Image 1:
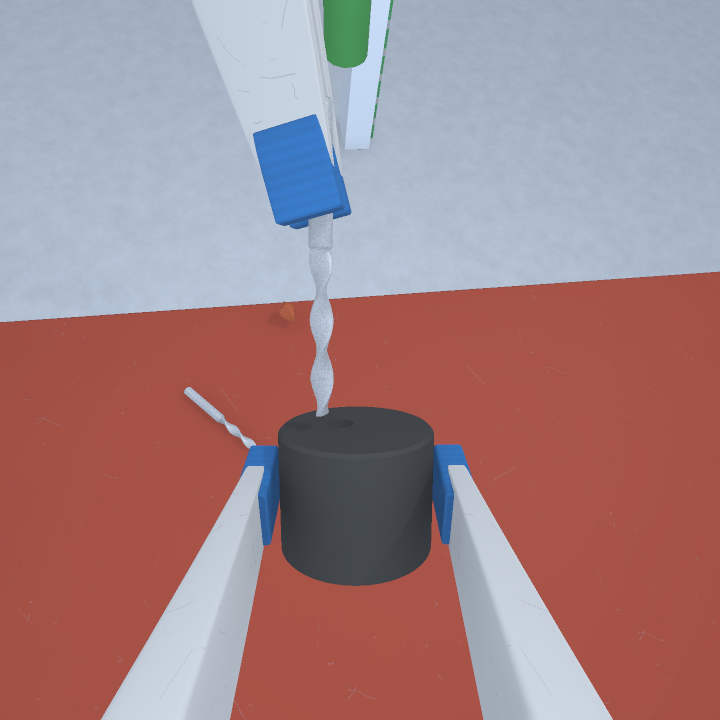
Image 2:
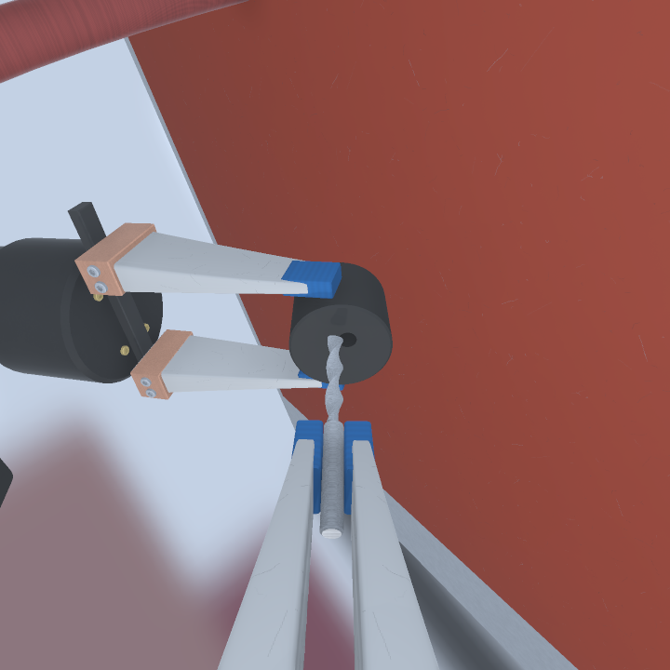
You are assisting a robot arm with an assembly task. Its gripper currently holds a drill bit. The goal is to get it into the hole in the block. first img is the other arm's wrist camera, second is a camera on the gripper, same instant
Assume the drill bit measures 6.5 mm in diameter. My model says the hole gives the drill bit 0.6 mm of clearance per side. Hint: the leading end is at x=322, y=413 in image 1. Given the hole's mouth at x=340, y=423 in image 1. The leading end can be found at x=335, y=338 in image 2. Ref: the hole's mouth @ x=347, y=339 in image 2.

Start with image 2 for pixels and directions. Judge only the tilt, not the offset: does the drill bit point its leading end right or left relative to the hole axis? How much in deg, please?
right, 1 degree
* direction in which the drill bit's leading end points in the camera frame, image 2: [0.01, -0.62, 0.79]
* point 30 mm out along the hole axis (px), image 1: x=339, y=322
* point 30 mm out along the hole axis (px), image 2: x=349, y=390
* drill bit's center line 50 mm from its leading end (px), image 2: x=333, y=435
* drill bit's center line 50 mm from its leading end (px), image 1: x=320, y=232
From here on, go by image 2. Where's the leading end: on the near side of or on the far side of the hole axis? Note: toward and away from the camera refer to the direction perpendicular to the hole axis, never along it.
near side
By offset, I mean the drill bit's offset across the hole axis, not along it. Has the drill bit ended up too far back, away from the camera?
No
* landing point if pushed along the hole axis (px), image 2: x=335, y=331
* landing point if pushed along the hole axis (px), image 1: x=322, y=428
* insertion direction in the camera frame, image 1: [0.00, 0.98, 0.17]
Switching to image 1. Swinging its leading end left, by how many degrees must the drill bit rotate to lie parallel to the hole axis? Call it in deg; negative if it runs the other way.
0
